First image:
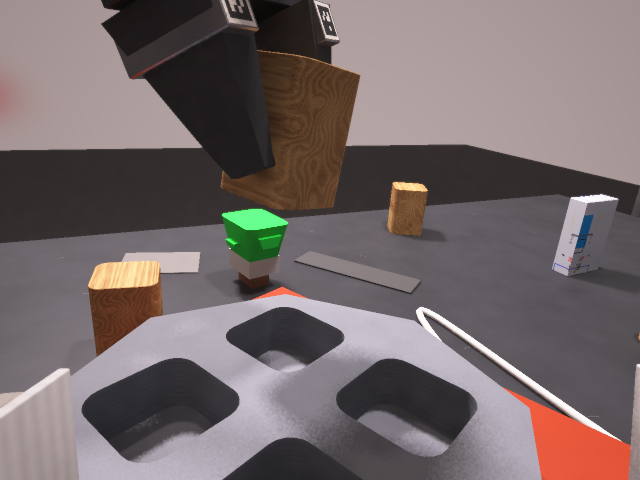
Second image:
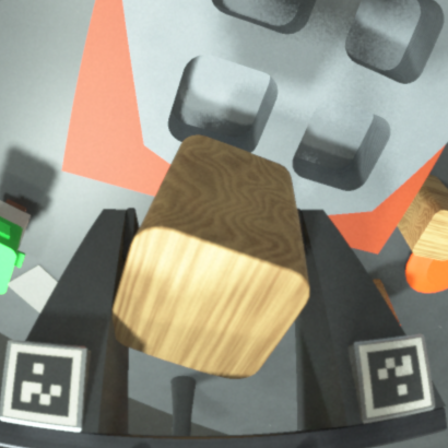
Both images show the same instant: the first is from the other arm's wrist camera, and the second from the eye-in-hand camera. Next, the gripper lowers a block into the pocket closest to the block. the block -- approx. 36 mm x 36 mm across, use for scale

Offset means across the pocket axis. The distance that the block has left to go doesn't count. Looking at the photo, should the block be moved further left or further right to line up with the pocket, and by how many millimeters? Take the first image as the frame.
Further right, 5.7 mm
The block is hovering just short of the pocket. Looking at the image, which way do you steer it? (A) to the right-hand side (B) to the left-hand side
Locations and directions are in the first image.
A
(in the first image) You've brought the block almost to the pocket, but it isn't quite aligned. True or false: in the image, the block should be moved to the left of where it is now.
False
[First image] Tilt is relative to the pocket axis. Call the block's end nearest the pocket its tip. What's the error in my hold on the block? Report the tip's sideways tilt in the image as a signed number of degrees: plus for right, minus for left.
-7.7°
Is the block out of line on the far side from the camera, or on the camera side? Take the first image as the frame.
On the far side from the camera, 5.6 mm.
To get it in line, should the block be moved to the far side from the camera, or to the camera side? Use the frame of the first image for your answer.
To the camera side, 5.6 mm.
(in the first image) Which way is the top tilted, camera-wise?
Away from the camera.
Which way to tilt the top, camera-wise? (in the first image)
Toward the camera.
